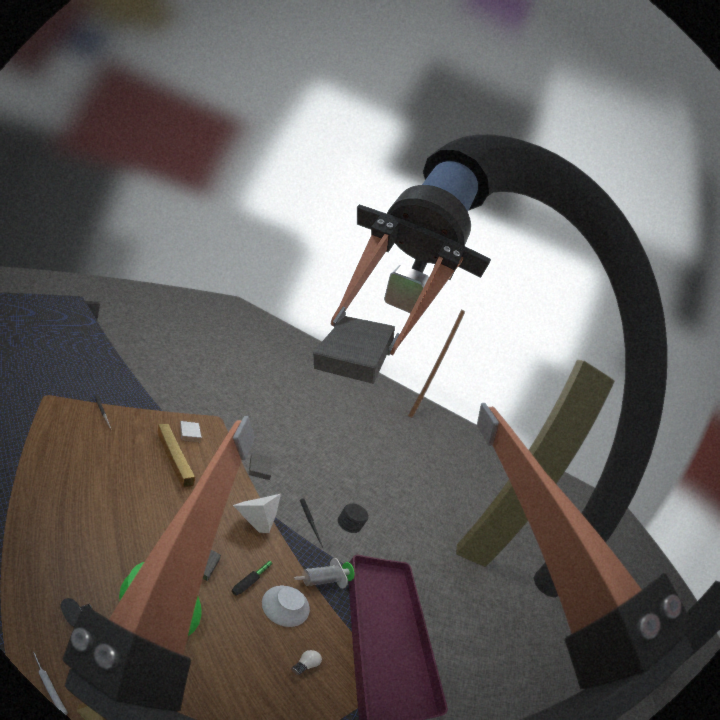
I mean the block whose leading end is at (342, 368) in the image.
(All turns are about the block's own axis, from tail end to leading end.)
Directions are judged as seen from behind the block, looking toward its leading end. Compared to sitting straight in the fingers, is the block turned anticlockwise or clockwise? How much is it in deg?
clockwise, 13°

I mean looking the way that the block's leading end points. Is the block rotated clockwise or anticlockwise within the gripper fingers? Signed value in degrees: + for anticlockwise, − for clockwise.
-13
